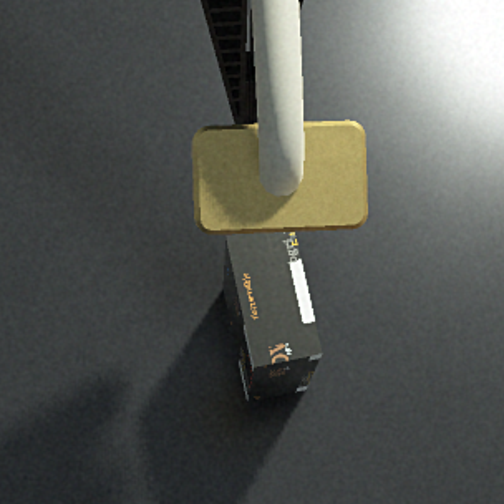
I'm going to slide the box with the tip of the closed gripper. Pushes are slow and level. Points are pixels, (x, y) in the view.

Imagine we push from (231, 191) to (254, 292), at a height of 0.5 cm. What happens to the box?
It slides along with almost no turn.
